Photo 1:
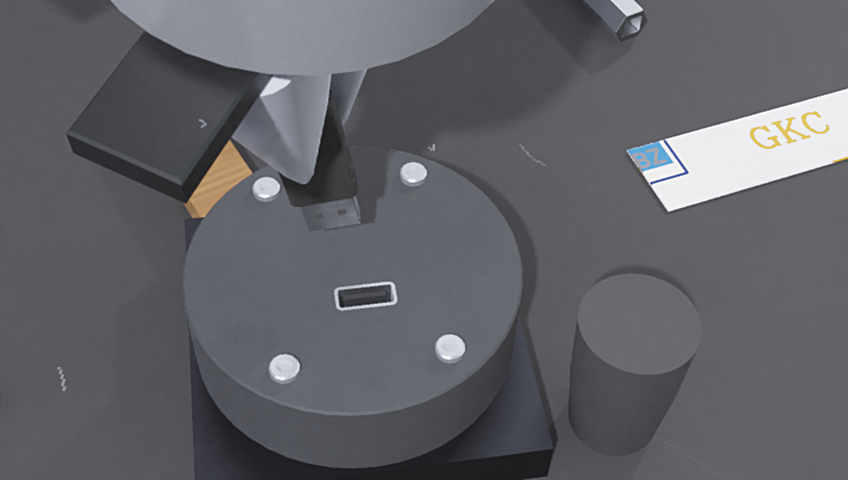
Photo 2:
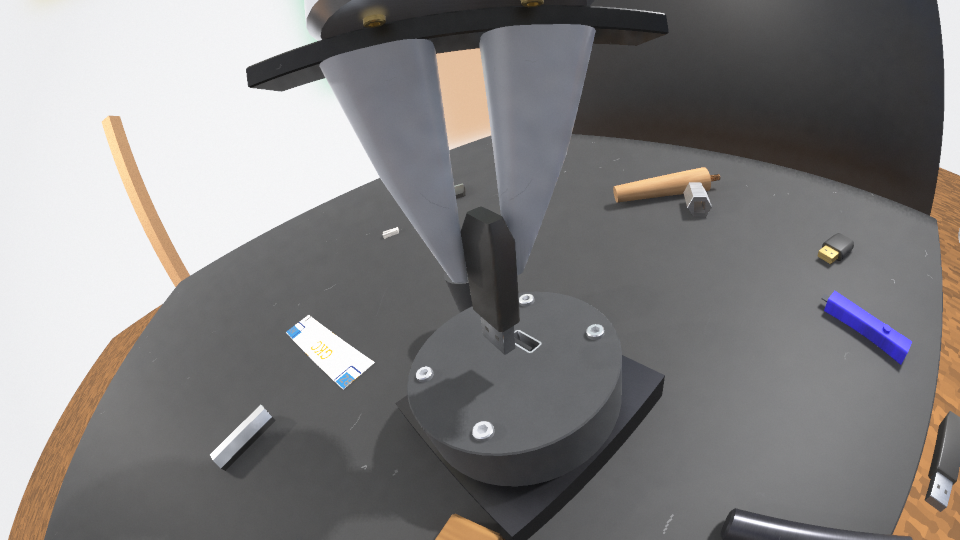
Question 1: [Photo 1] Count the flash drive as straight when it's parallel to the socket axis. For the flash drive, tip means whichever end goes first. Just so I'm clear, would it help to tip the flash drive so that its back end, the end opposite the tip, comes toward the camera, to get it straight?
No
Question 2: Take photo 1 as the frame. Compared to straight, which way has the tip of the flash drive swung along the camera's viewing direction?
Away from the camera
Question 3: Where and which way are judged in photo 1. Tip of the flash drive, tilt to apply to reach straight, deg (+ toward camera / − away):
5°
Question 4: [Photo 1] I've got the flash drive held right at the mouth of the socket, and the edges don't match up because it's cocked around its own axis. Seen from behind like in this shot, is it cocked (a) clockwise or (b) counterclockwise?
a
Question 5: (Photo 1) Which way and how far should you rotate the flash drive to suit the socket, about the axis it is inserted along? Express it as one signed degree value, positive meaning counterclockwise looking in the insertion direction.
+3°
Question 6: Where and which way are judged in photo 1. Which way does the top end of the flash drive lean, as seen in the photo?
Left
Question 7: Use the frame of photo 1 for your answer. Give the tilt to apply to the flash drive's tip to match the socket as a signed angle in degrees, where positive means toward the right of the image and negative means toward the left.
-9°
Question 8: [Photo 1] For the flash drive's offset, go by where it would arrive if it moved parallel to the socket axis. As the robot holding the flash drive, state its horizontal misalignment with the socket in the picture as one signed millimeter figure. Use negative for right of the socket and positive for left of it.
+6.4 mm
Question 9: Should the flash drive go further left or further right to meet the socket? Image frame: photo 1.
right
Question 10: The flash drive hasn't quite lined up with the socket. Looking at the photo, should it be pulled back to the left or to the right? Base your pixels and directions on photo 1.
It should be pulled back to the right.
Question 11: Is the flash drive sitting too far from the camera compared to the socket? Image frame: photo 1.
Yes
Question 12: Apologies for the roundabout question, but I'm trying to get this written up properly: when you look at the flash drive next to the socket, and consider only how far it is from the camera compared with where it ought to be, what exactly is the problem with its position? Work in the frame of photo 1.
It's too far from the camera
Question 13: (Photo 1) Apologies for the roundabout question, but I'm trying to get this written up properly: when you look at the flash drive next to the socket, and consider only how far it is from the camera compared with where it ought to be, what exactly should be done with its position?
Move it closer to the camera
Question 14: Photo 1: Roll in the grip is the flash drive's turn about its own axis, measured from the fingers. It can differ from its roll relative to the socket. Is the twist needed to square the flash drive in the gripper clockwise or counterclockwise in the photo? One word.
clockwise
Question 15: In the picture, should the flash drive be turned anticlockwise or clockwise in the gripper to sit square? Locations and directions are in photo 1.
clockwise
